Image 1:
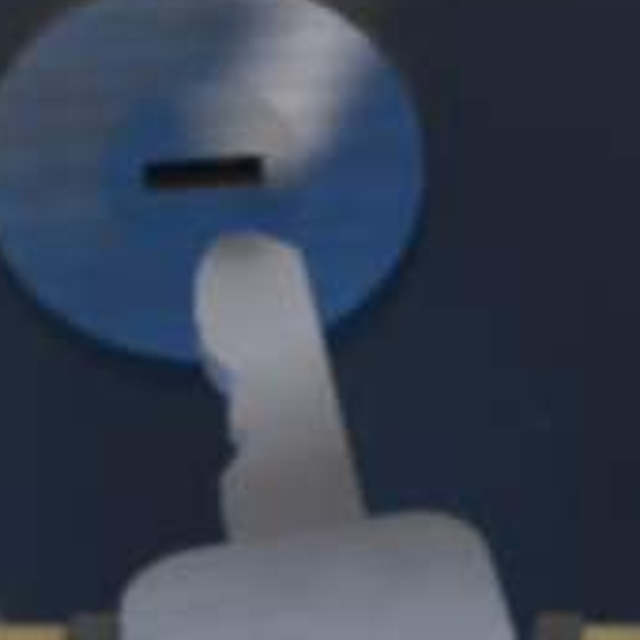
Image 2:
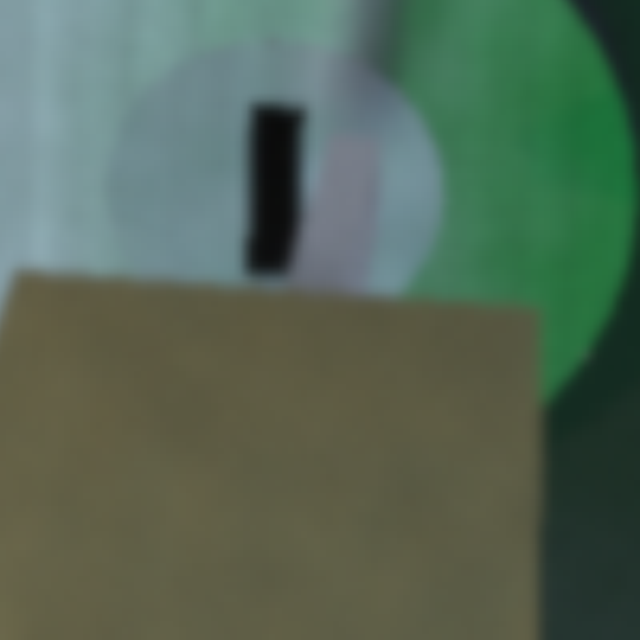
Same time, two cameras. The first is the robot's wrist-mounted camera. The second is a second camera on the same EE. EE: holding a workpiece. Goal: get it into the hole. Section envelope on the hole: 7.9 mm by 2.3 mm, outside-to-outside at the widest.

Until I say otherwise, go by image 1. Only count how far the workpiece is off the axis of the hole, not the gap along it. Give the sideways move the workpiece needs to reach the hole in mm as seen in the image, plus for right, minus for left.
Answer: -2.8 mm

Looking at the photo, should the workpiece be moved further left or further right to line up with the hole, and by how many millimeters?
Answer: Further left, 2.8 mm

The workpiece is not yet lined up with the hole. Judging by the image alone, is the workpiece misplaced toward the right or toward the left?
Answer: Toward the right

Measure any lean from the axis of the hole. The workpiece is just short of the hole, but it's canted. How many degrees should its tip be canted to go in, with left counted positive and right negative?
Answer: -10.2°

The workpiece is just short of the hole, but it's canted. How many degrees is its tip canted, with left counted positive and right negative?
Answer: +10.2°

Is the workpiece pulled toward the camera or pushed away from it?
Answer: pushed

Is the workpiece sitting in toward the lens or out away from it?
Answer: out

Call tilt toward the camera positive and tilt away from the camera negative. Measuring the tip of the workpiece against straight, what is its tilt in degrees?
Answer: -3.6°

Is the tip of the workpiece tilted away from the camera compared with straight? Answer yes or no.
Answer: yes
